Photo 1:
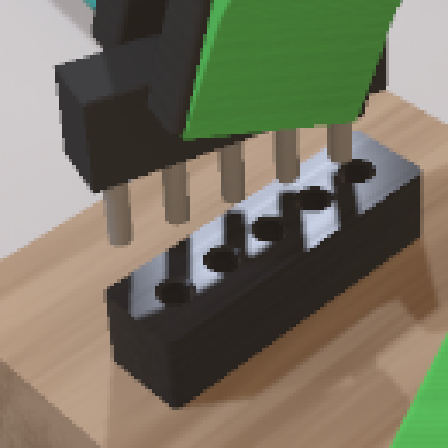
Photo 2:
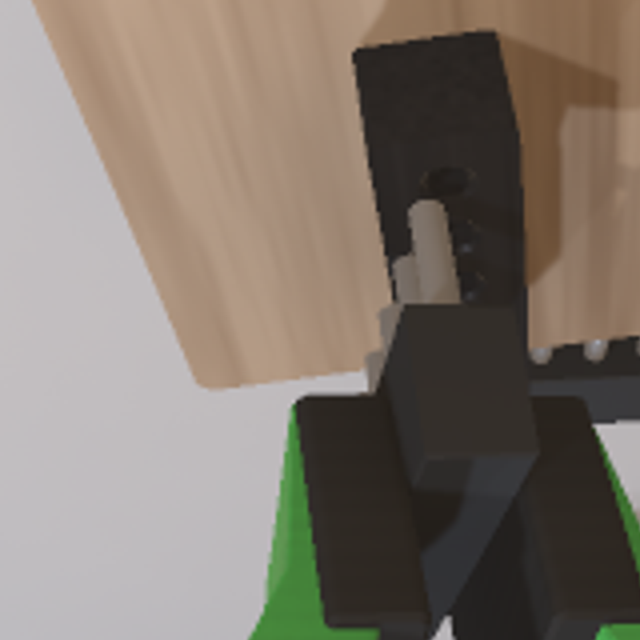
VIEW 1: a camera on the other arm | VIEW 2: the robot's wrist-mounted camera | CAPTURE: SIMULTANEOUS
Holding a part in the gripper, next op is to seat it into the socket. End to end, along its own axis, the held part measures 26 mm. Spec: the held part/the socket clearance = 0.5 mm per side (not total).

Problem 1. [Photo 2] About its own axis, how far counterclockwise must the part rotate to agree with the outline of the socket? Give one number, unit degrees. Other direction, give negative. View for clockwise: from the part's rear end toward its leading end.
15
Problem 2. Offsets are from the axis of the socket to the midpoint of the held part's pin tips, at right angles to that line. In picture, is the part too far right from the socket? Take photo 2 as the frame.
No
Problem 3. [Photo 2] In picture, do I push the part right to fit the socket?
Yes
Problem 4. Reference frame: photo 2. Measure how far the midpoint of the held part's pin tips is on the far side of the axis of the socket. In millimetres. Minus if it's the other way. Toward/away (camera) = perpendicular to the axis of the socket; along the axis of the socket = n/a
0
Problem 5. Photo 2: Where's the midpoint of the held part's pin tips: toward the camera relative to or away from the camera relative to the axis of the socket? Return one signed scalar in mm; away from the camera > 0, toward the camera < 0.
0
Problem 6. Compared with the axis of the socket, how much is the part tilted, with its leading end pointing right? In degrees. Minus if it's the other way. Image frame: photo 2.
-1
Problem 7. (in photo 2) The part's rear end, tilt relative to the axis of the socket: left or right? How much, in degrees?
Right, 1°
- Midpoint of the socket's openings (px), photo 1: (269, 228)
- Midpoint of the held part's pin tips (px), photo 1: (233, 196)
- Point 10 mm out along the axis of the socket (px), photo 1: (266, 168)
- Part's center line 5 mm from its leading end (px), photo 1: (231, 166)
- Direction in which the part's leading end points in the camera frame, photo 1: [0.02, 0.83, 0.55]
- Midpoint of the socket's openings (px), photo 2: (459, 287)
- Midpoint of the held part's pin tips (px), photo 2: (394, 313)
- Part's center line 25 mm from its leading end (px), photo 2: (426, 556)
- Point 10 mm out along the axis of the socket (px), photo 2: (473, 378)
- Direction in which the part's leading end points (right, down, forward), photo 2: [-0.01, -0.89, 0.45]
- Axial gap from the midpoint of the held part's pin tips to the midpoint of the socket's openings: 2 mm
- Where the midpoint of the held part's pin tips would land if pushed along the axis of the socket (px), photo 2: (392, 297)
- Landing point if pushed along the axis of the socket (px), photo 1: (234, 206)
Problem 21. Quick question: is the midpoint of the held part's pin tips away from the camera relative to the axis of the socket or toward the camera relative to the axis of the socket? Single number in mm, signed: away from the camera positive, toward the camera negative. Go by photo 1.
5
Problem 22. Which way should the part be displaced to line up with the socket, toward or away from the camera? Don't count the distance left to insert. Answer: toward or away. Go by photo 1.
toward
